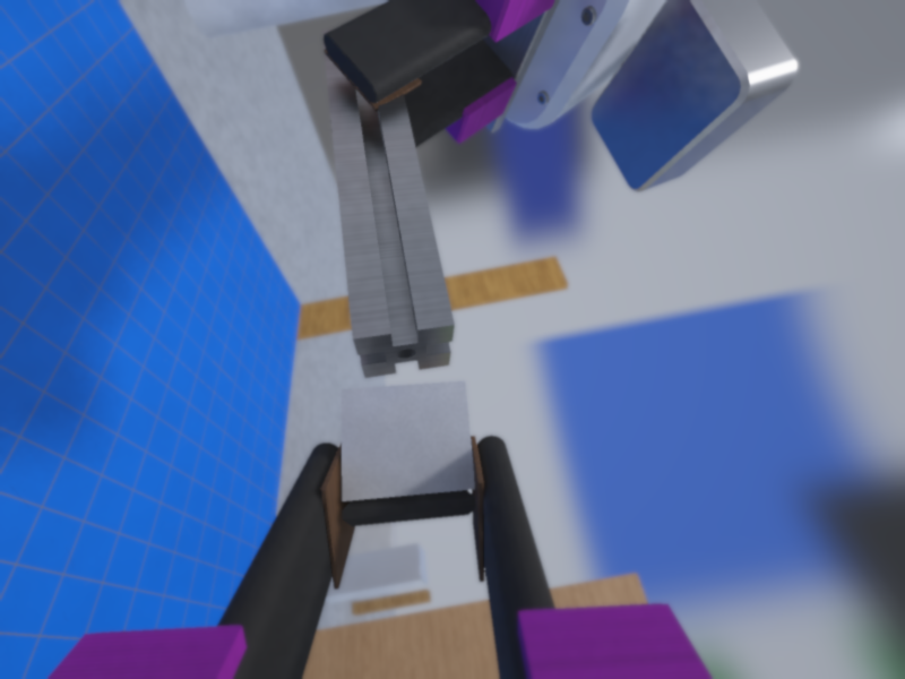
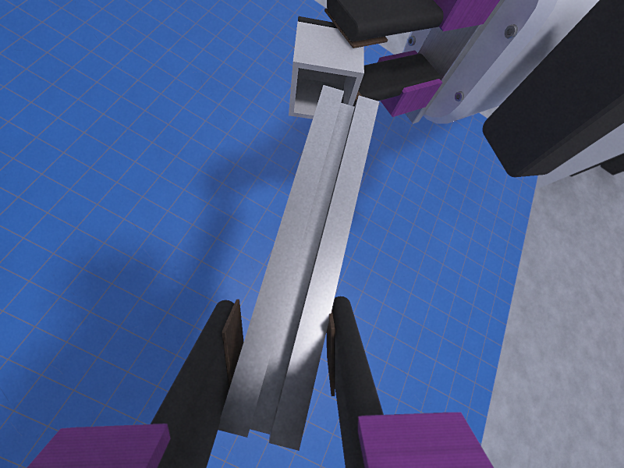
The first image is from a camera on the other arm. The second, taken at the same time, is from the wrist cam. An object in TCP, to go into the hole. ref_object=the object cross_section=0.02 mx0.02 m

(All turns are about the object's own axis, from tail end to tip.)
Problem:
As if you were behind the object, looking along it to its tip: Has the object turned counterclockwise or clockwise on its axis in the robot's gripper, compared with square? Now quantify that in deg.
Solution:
Clockwise, 6.1°
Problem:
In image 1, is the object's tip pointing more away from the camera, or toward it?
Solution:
Toward
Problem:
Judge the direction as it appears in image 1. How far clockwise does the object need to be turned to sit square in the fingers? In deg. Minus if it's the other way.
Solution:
+6.1
